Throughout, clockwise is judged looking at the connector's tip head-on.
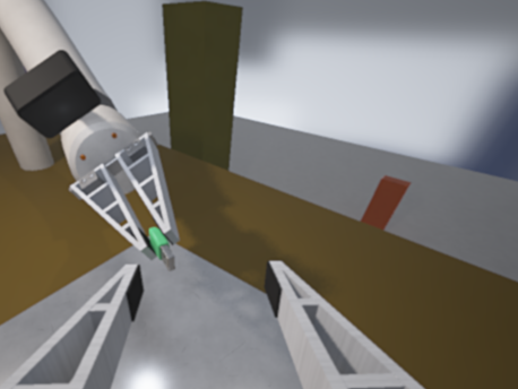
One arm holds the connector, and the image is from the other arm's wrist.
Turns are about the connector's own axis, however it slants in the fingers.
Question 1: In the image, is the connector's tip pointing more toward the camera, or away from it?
Toward
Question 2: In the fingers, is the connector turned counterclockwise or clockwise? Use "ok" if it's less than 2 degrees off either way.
Clockwise
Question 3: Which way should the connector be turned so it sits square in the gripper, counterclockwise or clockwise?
Counterclockwise
